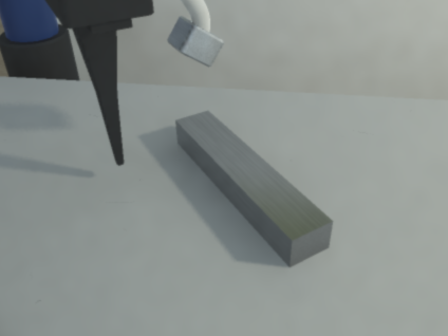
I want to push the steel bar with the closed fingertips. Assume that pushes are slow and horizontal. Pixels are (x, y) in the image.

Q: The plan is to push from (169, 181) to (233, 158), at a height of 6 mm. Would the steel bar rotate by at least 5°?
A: Yes
